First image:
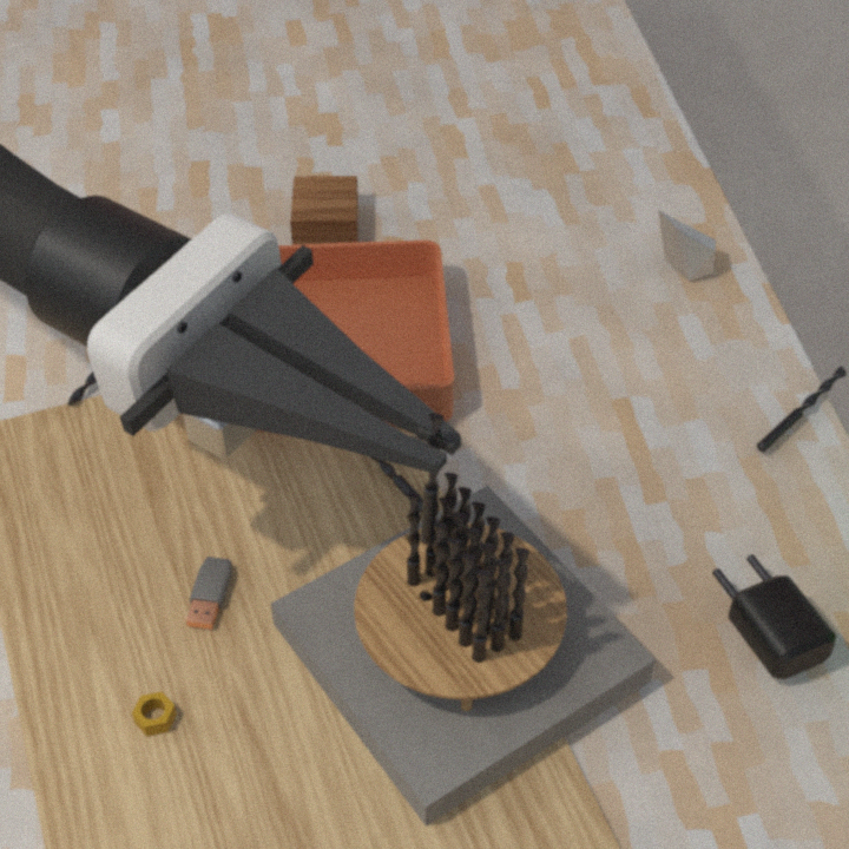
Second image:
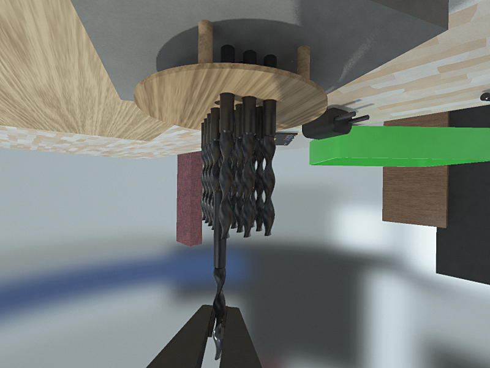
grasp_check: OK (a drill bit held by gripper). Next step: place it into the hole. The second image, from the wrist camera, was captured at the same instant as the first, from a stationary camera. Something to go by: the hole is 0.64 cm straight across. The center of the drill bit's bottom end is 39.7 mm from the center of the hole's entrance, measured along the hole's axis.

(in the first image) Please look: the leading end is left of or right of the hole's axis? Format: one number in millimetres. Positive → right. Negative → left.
0.6
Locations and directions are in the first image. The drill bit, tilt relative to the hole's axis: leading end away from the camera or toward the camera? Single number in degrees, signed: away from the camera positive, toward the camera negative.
2
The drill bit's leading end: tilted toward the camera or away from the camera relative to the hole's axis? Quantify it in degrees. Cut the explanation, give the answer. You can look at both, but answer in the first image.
away, 2°
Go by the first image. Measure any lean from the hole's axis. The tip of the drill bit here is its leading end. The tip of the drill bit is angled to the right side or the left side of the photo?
It is angled to the left side.
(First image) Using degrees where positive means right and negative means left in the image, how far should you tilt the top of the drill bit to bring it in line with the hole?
-2°
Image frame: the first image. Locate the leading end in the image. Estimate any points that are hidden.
[427, 539]
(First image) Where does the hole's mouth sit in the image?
[426, 595]
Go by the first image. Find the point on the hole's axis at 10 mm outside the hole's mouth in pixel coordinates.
[426, 581]
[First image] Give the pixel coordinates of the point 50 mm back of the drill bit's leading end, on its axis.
[432, 463]
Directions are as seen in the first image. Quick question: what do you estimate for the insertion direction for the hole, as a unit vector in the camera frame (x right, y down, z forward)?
[0.00, 0.68, 0.73]
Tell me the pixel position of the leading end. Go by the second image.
[220, 191]
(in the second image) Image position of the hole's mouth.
[221, 103]
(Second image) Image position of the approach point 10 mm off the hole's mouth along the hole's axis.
[221, 125]
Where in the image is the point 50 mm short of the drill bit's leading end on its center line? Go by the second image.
[219, 297]
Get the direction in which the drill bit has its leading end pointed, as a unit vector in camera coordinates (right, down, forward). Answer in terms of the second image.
[0.02, -1.00, -0.05]
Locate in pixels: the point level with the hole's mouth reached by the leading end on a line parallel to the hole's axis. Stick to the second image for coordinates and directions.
[221, 103]
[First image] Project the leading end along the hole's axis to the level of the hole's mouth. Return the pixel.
[427, 596]
